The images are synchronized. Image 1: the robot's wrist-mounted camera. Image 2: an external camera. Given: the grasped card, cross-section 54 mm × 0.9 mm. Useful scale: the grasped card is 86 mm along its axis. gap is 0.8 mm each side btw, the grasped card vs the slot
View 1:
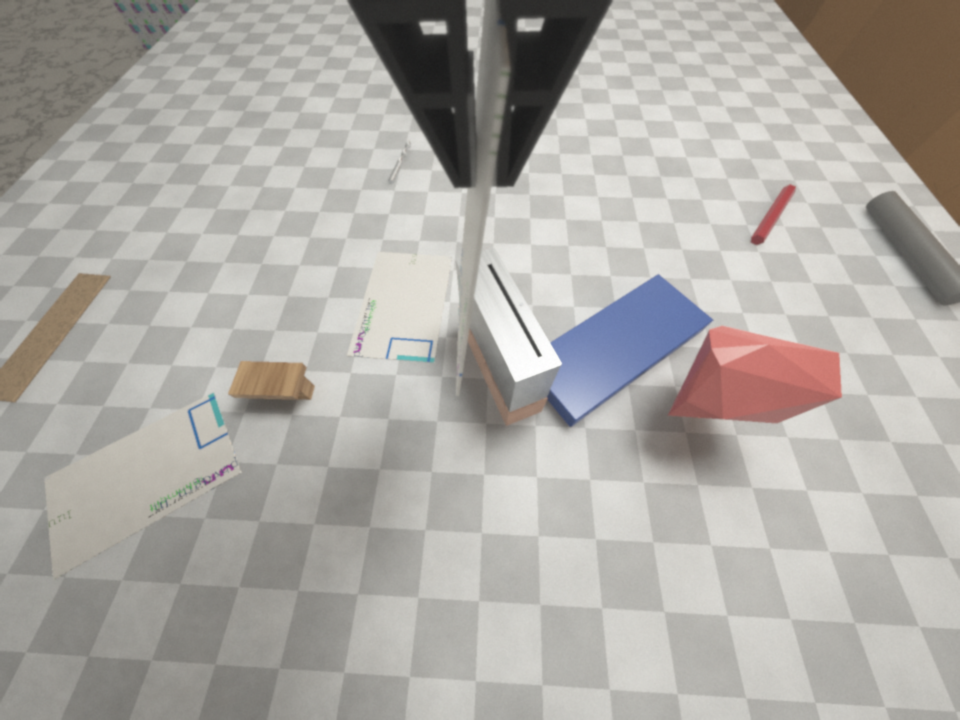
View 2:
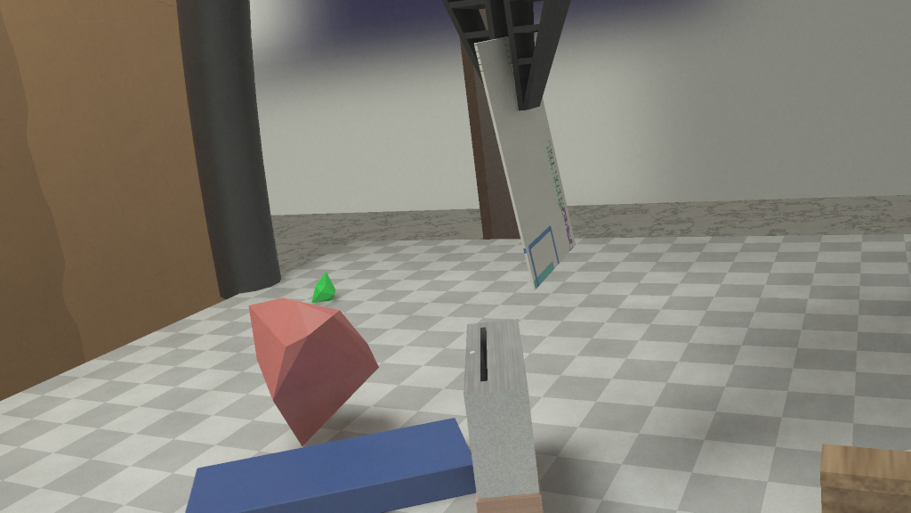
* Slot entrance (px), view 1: (512, 307)
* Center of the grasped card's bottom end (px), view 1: (459, 326)
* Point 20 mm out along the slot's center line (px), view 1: (516, 277)
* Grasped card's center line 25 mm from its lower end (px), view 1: (464, 277)
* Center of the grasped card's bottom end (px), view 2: (556, 266)
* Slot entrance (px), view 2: (483, 351)
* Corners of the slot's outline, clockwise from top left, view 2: (480, 327), (486, 327), (487, 380), (480, 381)
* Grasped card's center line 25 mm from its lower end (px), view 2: (541, 202)
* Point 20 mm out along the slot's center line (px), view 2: (477, 300)
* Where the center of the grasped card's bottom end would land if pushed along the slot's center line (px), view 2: (562, 328)
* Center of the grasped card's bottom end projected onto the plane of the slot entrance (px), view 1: (462, 359)
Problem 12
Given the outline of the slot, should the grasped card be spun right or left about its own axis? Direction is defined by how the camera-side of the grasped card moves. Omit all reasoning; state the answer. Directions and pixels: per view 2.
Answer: Right
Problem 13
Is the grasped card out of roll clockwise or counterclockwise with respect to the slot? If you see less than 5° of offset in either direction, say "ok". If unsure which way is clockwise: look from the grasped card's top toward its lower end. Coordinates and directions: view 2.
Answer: Clockwise
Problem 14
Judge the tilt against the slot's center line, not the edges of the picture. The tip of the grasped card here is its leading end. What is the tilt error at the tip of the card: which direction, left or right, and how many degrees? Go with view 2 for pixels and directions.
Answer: Right, 7.2°
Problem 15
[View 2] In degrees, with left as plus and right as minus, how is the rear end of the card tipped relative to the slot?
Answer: +7.2°
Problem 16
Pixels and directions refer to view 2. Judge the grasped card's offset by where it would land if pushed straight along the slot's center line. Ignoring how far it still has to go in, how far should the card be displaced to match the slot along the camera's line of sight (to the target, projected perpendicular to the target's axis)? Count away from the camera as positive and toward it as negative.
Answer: -16.7 mm
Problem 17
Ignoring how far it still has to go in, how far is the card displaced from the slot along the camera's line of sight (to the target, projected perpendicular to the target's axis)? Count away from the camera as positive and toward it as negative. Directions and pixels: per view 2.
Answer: +16.7 mm
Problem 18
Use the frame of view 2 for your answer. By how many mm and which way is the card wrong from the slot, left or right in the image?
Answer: 30.3 mm right
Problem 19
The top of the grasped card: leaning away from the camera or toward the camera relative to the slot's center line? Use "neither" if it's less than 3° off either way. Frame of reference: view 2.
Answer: neither
